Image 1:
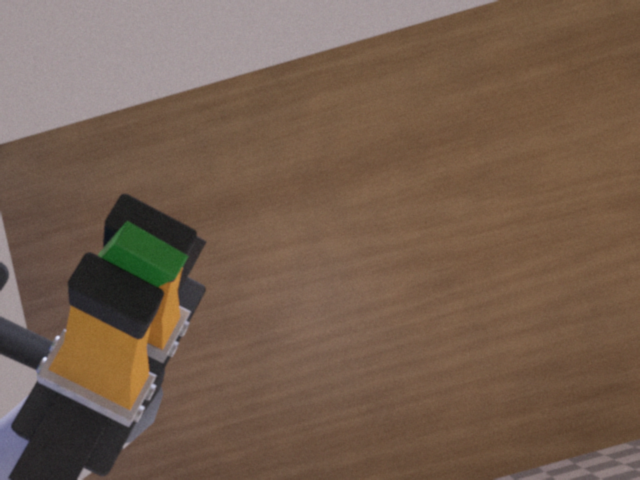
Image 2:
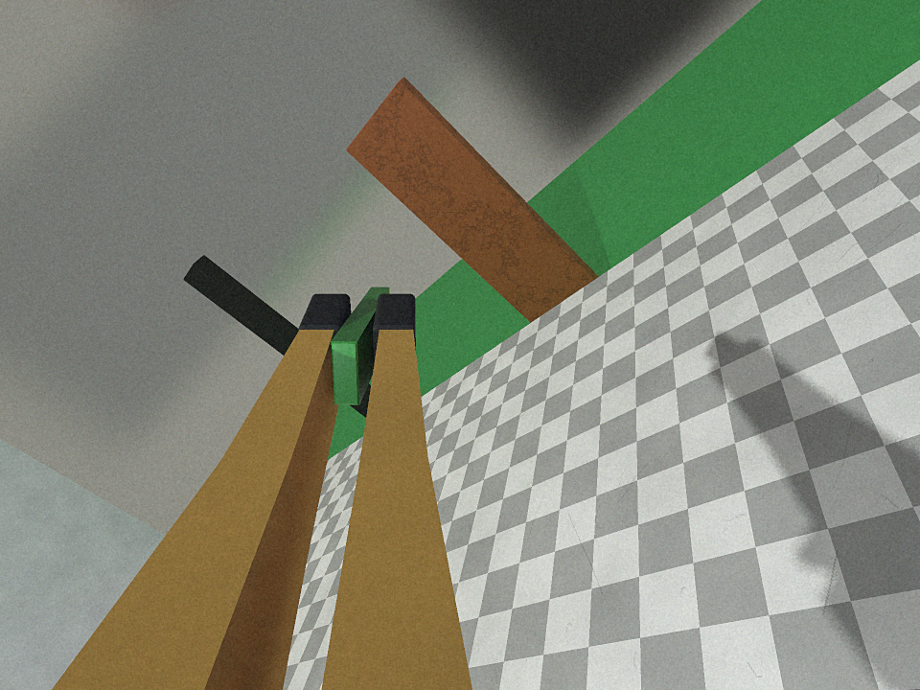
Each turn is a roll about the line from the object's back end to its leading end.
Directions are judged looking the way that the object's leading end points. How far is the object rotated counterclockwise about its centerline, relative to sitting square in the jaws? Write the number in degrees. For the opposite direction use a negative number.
0
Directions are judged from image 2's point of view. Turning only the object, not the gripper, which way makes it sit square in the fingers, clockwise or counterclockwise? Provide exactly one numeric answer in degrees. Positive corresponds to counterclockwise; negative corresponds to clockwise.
0
